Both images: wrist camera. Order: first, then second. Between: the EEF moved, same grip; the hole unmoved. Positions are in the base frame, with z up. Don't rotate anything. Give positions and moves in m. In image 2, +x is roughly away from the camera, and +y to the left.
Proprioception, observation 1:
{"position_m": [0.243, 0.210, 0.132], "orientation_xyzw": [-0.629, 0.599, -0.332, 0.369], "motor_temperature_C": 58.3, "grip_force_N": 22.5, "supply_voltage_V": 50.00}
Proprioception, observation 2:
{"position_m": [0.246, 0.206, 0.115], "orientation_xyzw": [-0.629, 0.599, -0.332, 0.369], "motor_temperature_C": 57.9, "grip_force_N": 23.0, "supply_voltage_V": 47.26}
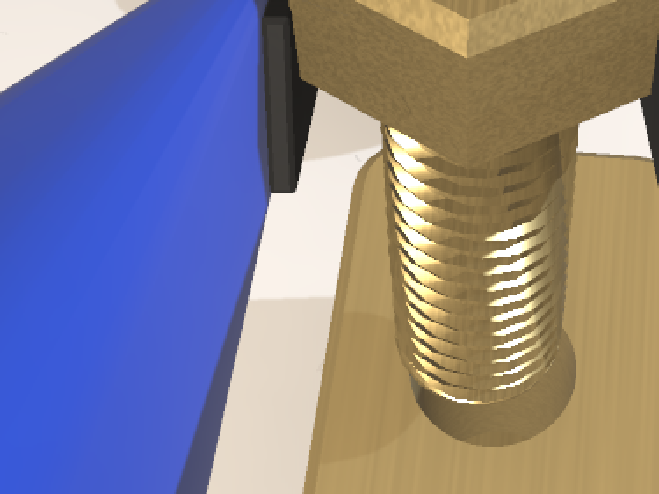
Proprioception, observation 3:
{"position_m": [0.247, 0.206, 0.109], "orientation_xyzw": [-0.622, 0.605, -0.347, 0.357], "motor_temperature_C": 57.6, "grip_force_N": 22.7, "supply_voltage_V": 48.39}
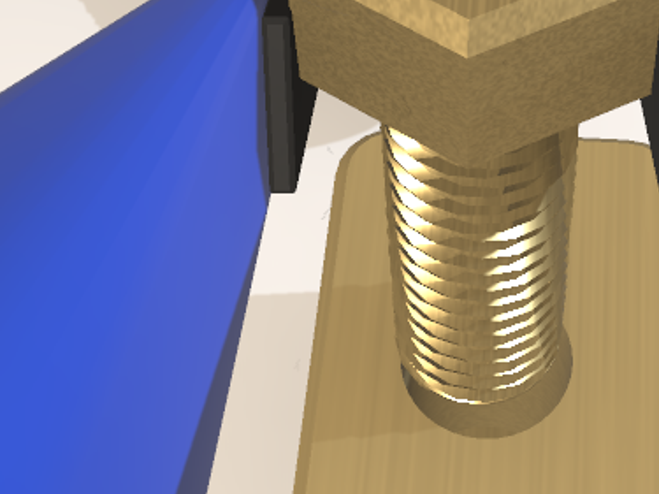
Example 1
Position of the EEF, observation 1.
[0.243, 0.210, 0.132]
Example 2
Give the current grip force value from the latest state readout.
22.7 N
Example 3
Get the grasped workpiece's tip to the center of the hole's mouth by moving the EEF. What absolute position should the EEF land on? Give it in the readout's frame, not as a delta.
[0.246, 0.205, 0.105]
